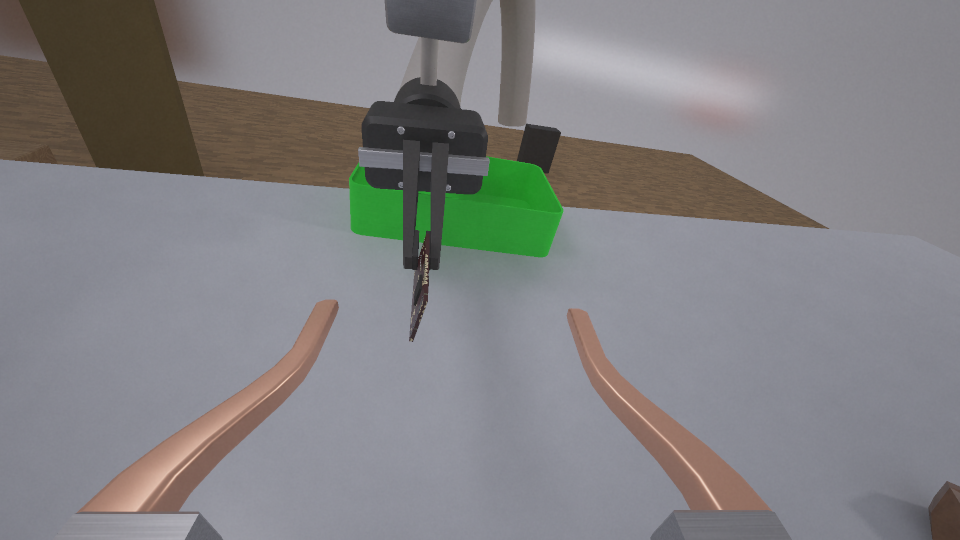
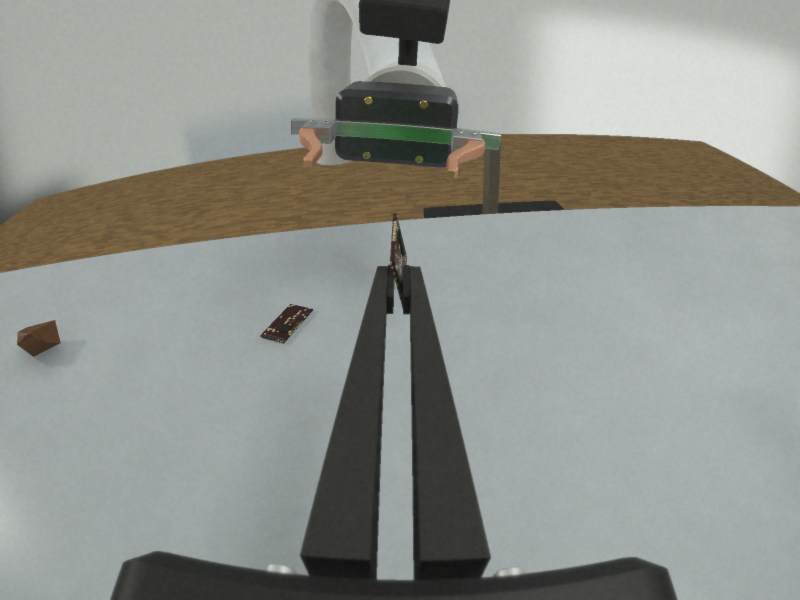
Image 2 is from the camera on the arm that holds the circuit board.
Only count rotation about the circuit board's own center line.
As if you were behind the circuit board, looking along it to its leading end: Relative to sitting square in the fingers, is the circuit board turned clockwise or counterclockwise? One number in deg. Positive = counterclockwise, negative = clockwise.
13
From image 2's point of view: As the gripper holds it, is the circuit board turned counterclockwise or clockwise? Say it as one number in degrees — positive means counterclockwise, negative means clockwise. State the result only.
13
